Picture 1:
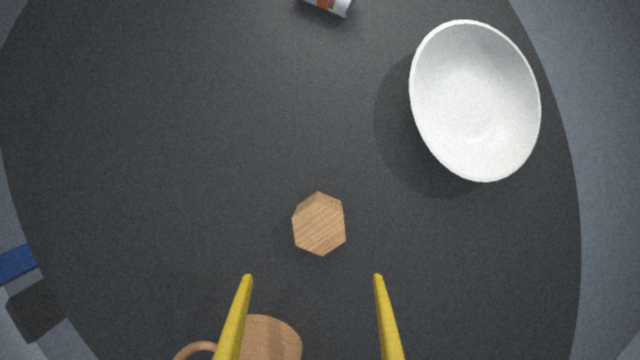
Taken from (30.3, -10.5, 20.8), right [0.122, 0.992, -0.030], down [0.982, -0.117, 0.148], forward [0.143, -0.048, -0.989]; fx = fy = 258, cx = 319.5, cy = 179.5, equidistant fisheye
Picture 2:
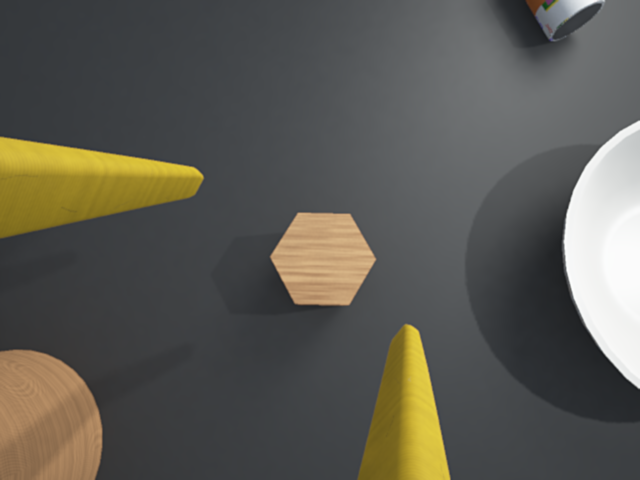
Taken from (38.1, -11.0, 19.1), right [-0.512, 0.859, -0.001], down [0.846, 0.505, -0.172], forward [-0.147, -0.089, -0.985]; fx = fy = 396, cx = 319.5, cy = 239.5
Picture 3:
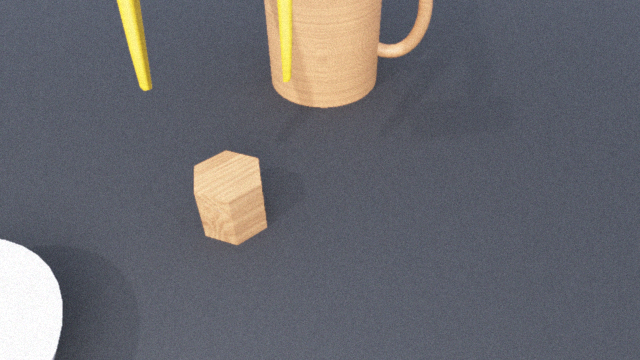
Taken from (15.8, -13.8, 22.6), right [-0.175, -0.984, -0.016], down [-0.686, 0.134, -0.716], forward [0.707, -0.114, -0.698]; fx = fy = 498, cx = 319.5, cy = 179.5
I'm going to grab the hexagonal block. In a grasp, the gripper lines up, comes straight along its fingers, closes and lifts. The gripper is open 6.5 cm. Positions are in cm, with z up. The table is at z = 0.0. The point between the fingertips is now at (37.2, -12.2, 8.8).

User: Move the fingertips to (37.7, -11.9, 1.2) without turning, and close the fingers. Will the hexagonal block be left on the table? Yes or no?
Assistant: Yes

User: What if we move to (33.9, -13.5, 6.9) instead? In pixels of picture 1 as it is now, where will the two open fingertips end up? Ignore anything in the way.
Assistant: (230, 212) and (341, 211)

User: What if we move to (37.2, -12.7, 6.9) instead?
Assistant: (253, 262) and (360, 262)

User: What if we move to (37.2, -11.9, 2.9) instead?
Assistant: (277, 237) and (364, 236)

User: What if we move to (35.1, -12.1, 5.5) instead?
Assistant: (261, 221) and (364, 220)

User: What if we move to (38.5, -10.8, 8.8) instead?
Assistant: (281, 295) and (399, 291)

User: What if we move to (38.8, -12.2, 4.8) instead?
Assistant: (272, 268) and (365, 267)

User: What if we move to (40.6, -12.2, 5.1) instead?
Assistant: (276, 292) and (367, 292)

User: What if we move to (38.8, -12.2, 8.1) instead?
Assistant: (261, 294) and (372, 293)
